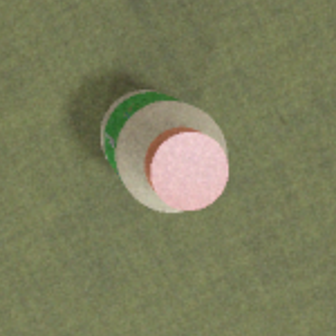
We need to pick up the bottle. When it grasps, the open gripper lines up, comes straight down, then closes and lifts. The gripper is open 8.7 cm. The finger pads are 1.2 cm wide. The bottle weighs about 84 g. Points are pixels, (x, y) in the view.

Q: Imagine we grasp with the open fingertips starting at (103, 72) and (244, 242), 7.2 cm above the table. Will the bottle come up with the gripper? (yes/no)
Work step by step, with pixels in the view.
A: Way in: clear.
The fingers overlap it by 2.4 cm from their tips.
Width at the pads: 3.6 cm
Once gripped, the pads press on it about 30° from head-on.
Weight: about 84 g
Center of mass: (161, 148), 0.1 cm horizontally from the middle of where it's gripped
The pads can hold that.
Answer: yes
